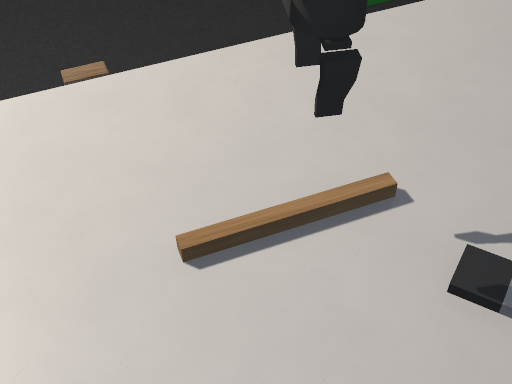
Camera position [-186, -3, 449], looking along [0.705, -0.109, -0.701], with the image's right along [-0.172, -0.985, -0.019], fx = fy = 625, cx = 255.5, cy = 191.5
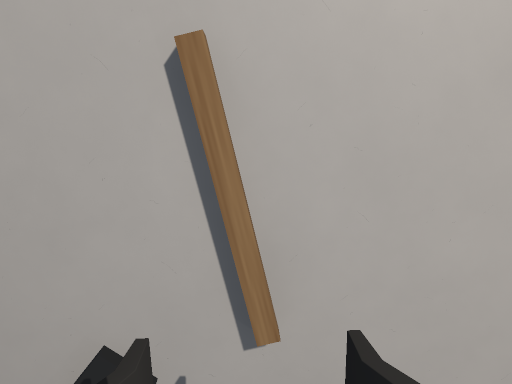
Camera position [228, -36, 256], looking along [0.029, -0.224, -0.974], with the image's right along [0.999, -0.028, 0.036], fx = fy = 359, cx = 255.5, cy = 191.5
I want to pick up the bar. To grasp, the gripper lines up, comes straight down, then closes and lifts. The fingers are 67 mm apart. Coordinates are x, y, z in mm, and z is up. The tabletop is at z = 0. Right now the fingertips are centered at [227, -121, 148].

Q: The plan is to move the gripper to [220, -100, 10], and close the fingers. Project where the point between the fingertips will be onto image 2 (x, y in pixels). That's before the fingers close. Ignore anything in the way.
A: [235, 202]

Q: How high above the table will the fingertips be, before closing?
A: 10 mm

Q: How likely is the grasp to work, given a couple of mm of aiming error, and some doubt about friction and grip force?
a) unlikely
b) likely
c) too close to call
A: b

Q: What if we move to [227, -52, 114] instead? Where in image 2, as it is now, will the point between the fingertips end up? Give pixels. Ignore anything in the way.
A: [242, 151]

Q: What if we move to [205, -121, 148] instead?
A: [183, 364]

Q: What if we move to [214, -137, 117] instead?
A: [220, 345]
